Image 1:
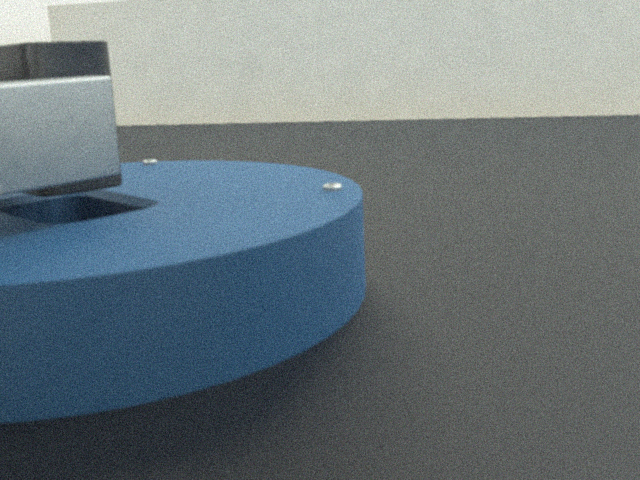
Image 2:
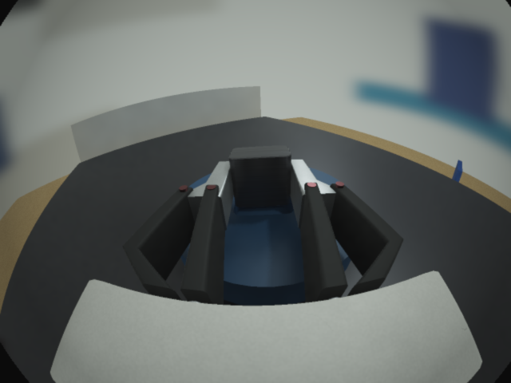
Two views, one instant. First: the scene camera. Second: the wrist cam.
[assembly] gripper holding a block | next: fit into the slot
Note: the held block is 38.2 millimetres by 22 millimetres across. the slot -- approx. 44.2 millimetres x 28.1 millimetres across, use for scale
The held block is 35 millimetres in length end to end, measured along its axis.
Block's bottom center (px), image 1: (53, 185)
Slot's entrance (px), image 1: (69, 203)
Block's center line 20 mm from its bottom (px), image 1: (43, 107)
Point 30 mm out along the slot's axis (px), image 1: (54, 87)
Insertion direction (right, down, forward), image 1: [0.04, 0.97, 0.24]
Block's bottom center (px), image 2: (262, 198)
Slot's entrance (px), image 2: (263, 201)
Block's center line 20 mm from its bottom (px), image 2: (261, 172)
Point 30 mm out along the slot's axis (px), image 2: (262, 164)
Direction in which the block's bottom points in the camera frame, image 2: [0.05, 0.88, 0.48]
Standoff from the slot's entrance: 5 mm
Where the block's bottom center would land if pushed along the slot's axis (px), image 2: (262, 204)
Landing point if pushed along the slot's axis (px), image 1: (56, 205)
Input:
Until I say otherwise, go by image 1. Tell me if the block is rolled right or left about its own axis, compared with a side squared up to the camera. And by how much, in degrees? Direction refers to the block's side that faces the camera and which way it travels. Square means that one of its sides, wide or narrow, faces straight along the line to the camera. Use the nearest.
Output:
24 degrees right
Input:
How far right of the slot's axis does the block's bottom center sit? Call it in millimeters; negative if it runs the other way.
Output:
-3
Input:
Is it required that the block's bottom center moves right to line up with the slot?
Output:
Yes
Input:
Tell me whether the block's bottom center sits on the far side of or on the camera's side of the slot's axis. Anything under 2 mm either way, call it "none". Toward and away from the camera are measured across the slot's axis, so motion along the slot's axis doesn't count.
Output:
none
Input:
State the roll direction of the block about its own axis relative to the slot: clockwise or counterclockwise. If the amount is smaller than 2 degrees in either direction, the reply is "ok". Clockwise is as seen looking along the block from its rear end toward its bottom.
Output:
ok
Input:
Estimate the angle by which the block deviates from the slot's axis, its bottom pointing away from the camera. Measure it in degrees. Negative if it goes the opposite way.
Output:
-1
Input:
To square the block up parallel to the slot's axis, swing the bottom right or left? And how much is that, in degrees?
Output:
0 degrees
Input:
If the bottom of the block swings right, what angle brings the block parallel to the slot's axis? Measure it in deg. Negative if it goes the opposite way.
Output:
0
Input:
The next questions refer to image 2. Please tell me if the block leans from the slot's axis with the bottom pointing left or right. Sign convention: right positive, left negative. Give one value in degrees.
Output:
1
